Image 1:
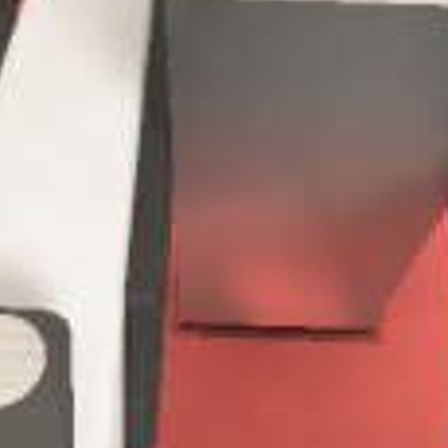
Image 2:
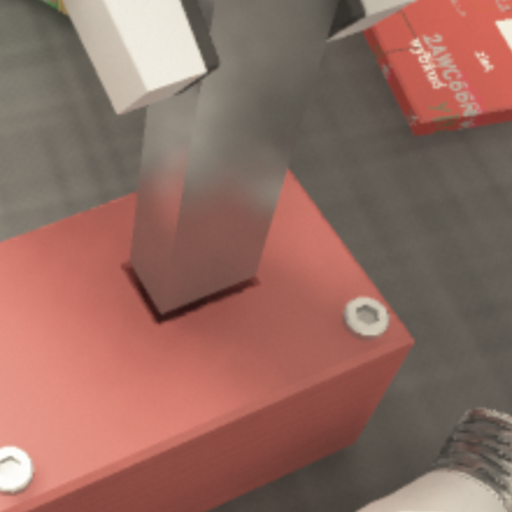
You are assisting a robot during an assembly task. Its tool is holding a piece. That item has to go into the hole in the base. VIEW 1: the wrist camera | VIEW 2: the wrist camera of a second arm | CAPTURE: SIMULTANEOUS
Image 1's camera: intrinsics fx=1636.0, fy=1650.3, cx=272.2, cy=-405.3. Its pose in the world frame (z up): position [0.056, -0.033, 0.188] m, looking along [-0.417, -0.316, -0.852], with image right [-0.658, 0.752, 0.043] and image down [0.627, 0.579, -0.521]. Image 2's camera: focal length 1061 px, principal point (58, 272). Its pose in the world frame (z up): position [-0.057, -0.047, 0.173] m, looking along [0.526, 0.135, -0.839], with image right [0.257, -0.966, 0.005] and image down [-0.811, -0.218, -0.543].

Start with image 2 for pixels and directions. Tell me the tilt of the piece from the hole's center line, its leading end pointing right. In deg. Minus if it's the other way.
-0.1
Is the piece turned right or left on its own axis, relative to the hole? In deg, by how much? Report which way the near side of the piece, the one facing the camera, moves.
0.0°
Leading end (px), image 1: (277, 260)
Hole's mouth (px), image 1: (279, 262)
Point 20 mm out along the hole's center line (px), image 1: (291, 215)
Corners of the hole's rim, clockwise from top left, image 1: (186, 193), (374, 200), (375, 334), (180, 327)
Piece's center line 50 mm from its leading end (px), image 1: (313, 108)
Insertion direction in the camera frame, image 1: [-0.04, 0.52, 0.85]
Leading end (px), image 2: (192, 268)
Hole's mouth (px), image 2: (190, 274)
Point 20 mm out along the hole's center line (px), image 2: (206, 194)
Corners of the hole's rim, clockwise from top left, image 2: (125, 266), (220, 229), (255, 282), (158, 322)
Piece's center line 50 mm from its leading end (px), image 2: (243, 21)
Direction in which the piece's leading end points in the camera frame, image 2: [-0.01, 0.54, 0.84]
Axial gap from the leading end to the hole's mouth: 1.4 mm
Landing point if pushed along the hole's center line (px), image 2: (191, 273)
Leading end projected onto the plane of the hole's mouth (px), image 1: (276, 263)
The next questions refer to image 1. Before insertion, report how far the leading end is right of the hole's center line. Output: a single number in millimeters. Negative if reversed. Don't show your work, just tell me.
-0.2
